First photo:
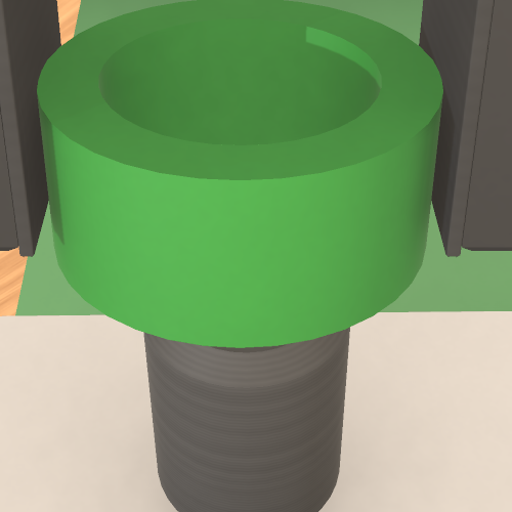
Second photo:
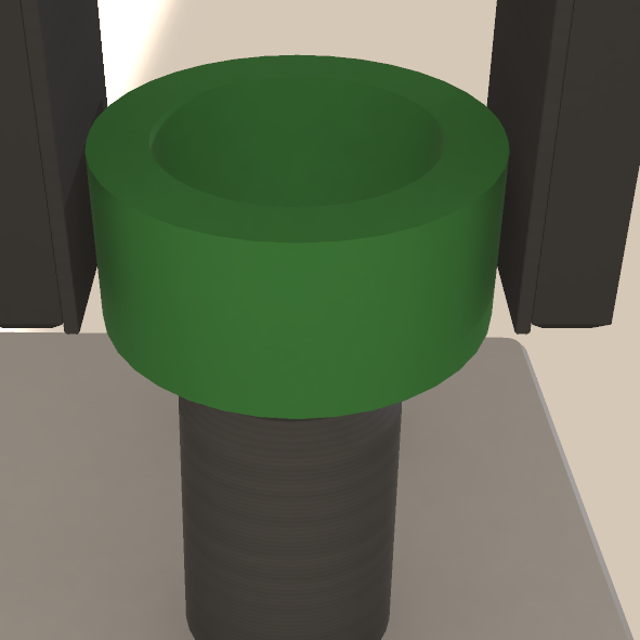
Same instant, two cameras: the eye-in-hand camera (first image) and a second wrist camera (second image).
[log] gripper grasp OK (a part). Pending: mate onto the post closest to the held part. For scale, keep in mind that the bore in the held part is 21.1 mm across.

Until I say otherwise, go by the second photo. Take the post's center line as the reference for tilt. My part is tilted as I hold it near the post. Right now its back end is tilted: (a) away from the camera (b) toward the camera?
b
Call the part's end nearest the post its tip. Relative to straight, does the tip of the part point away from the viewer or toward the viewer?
away
